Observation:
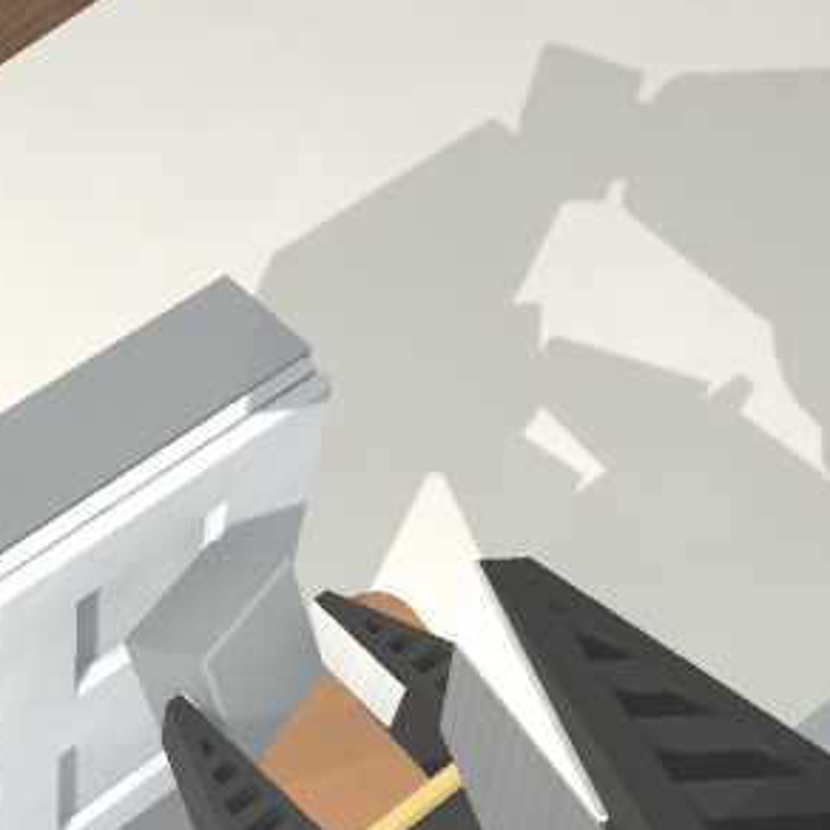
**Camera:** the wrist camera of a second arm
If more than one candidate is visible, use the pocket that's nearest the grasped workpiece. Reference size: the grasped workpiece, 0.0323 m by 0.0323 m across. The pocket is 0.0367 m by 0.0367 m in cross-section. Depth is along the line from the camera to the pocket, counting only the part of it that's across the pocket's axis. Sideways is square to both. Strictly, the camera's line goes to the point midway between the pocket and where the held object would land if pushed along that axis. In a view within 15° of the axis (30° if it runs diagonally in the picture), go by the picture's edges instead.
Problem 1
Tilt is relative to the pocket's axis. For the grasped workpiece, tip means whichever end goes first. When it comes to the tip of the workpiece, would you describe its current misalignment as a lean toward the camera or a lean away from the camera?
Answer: Away

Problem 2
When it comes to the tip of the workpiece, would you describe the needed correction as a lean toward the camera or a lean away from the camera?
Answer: Toward

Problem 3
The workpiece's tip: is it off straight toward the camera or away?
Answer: Away, by 20°.

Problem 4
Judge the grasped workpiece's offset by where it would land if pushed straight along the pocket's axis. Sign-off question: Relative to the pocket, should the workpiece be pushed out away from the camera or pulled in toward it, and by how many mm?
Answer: Out away from the camera, 5 mm

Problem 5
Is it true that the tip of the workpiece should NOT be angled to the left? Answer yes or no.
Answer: yes
